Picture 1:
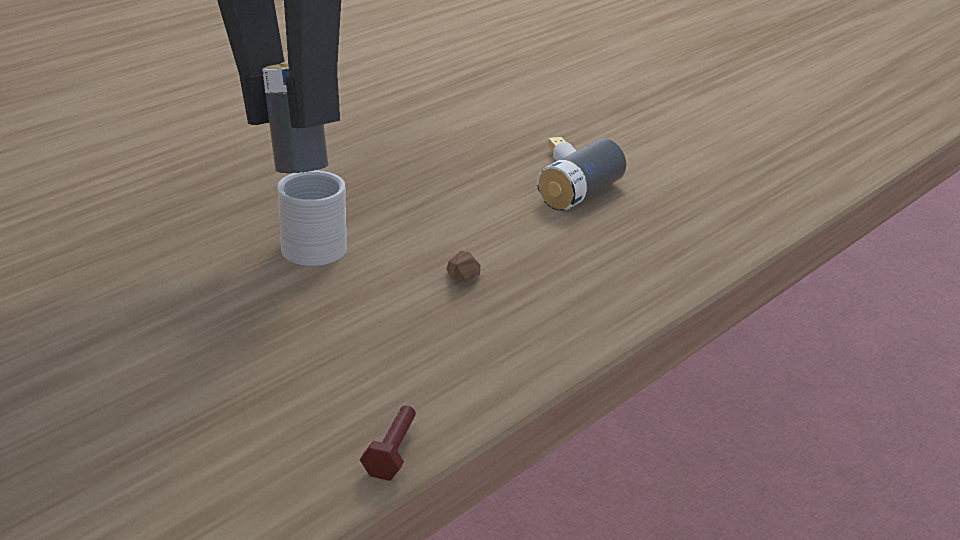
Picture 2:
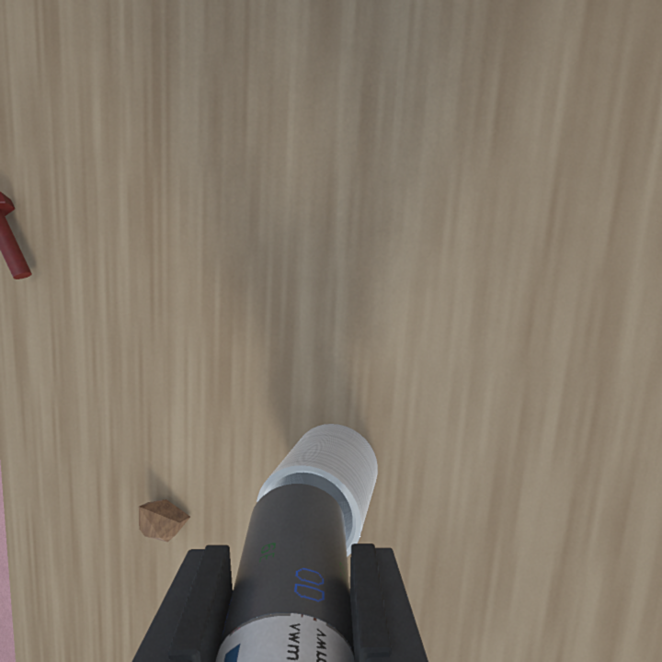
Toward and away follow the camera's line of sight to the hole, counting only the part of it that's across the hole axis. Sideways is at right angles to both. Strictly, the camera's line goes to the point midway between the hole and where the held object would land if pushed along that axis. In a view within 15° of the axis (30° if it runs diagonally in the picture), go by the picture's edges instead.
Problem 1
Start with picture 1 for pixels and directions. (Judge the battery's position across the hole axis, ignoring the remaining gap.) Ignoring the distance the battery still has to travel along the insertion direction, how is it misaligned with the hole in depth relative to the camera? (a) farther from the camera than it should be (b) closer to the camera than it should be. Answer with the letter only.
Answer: b
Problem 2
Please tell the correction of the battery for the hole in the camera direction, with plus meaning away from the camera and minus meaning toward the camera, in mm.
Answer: +3 mm
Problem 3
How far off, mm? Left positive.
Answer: 4 mm
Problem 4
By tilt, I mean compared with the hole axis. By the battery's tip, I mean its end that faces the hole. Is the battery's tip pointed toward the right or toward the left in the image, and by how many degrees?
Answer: Toward the right, 4.3°
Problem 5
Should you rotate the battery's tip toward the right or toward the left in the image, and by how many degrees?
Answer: Toward the left, 4.3°
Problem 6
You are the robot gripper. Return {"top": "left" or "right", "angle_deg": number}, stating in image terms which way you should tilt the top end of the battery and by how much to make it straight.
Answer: {"top": "right", "angle_deg": 4.3}
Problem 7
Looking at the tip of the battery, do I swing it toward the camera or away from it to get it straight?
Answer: Away
